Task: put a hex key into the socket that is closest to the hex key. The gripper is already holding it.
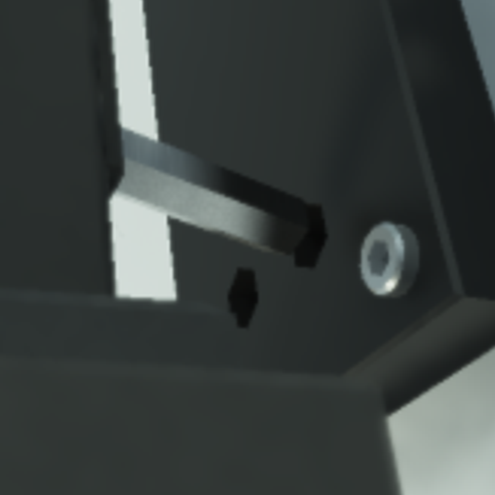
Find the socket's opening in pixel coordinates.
[308, 235]
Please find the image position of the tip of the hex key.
[288, 227]
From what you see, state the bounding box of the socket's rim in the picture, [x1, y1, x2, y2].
[290, 203, 326, 268]
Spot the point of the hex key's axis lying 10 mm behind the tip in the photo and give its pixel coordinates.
[196, 191]
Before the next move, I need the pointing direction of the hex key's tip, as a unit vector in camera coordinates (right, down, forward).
[0.84, 0.31, 0.45]
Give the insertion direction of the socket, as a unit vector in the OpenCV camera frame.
[0.96, 0.15, 0.22]
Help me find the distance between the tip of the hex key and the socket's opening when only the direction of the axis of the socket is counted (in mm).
3.4
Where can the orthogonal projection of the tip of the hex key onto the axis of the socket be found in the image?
[272, 230]
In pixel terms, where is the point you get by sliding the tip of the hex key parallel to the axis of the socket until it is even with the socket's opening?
[324, 232]
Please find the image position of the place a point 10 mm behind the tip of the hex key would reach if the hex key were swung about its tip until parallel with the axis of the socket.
[174, 210]
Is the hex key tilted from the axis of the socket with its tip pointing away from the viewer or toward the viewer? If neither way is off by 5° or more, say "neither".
Away
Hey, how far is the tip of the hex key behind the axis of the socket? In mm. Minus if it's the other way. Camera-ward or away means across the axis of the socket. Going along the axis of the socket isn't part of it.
-2.6
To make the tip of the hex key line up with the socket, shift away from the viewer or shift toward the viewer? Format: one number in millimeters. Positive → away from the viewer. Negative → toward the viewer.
2.6
